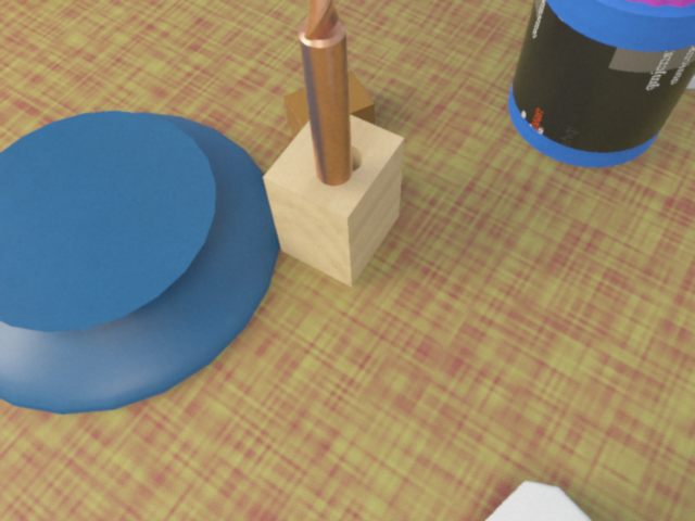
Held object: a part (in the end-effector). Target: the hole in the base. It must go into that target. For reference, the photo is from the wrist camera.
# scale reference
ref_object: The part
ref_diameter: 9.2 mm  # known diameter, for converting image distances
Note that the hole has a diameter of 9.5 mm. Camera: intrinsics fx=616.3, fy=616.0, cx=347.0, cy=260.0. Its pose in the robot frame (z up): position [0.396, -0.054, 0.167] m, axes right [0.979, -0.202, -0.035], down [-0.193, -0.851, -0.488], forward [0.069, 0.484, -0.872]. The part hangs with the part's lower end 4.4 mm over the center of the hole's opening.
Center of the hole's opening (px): (345, 159)
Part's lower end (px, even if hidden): (334, 173)
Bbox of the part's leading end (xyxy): [320, 161, 349, 185]
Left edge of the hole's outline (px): (327, 160)
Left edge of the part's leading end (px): (320, 174)
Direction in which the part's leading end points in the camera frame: [0.04, 0.49, 0.87]
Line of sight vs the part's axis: 37 degrees
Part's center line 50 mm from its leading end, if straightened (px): (319, 4)
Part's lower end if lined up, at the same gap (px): (344, 148)
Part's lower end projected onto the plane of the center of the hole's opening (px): (335, 183)
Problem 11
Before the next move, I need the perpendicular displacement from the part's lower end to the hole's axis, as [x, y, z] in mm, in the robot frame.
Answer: [4.0, 7.3, 0.0]
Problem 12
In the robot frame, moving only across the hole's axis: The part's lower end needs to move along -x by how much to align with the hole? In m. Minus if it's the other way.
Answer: -0.0040
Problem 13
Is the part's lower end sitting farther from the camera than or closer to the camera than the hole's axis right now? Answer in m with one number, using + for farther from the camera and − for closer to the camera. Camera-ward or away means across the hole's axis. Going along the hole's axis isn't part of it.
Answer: -0.0078
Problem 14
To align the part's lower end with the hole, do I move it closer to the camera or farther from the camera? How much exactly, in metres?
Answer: Farther, 0.0078 m
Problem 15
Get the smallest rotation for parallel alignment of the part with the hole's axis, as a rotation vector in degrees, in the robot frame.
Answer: [0, 0, 0]
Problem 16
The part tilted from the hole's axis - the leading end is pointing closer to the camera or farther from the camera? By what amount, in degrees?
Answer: 0 degrees
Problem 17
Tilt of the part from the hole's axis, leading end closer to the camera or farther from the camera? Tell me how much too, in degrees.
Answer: 0 degrees
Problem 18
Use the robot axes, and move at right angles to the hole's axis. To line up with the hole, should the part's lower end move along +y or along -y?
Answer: +y
